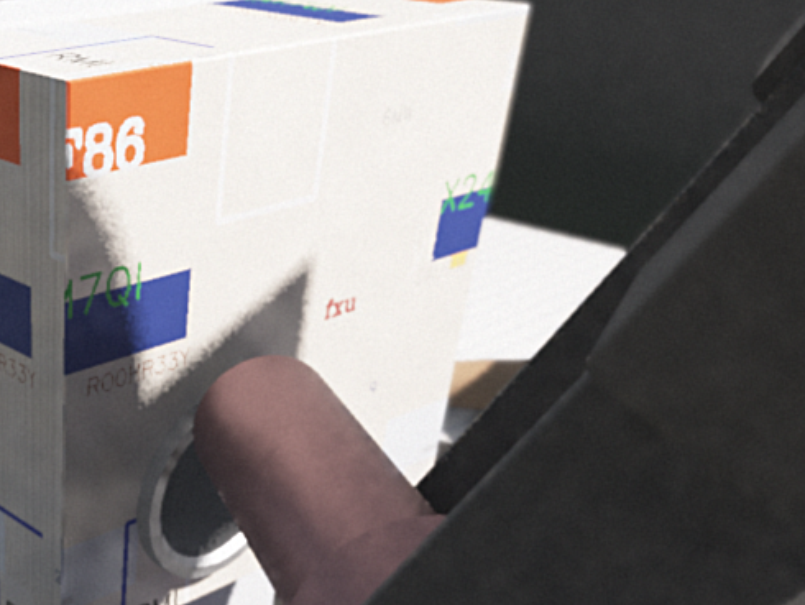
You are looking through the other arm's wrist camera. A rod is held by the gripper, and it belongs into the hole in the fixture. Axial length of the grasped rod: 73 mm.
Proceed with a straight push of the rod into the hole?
Not yet. Swing the rod's back end 16.2° toward the top of the picture and 23.4° to the far side, pivoting on its tip. Move the rod 11.1 mm toward the bottom of the picture and 7.0 mm to the far side. Then slide it straight in.
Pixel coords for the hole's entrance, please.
[223, 490]
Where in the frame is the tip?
[262, 422]
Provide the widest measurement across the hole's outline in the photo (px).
157
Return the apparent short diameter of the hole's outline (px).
94
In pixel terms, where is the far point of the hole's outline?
[264, 508]
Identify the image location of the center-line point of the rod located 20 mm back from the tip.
[309, 491]
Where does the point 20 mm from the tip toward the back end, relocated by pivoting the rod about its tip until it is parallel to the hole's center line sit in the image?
[373, 474]
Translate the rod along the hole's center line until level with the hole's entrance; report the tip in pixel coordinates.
[233, 408]
